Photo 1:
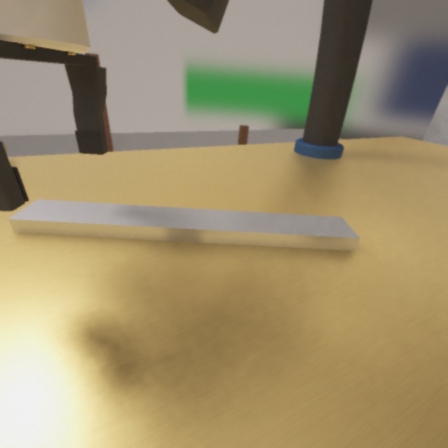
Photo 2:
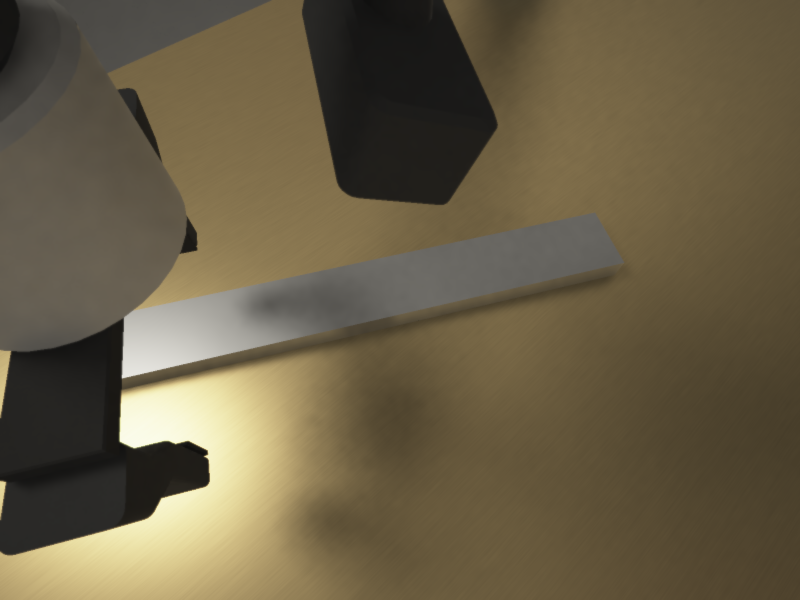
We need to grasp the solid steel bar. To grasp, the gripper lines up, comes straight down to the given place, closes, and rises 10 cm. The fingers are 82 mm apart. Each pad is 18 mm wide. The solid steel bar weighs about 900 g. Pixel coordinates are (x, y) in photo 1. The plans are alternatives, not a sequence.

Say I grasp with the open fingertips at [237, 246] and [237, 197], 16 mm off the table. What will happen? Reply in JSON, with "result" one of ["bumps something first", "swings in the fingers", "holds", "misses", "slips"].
{"result": "misses"}

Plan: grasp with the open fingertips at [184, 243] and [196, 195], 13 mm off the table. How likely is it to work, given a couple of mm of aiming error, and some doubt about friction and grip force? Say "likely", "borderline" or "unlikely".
borderline

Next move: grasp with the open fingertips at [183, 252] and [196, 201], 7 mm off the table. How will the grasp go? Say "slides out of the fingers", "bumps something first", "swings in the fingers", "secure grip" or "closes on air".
secure grip

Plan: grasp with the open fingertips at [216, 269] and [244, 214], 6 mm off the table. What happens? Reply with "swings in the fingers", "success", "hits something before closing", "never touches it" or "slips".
swings in the fingers

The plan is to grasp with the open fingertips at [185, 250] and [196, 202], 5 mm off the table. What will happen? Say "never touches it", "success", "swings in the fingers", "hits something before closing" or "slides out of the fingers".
success

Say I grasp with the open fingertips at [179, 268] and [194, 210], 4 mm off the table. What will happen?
It's held firmly, and lifts cleanly.

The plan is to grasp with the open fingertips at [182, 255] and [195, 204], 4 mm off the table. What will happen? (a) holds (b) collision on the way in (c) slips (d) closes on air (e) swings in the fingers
a

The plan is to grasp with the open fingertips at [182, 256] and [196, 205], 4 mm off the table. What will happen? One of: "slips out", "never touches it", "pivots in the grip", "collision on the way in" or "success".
success
